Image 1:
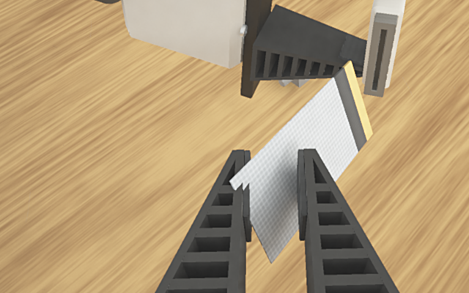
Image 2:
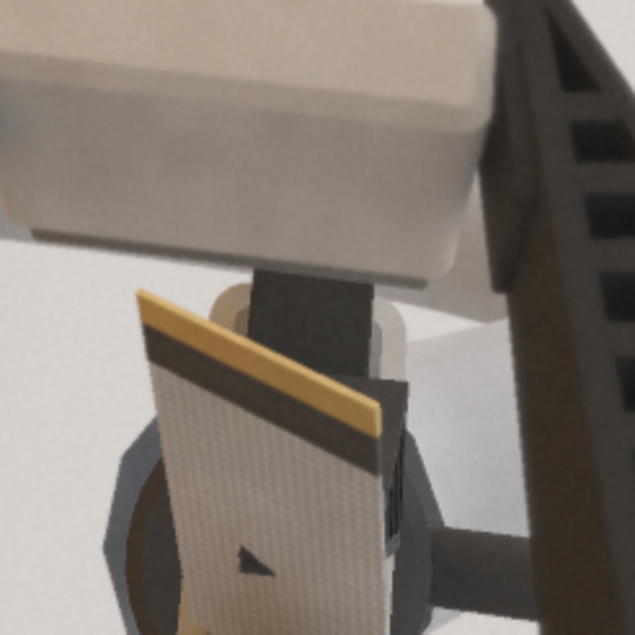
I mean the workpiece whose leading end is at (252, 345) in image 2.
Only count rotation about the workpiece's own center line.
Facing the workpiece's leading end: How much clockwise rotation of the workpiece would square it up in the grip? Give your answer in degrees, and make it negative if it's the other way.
-24

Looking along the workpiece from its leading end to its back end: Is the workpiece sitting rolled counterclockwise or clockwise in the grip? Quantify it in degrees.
24° clockwise

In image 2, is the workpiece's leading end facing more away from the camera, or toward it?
Toward
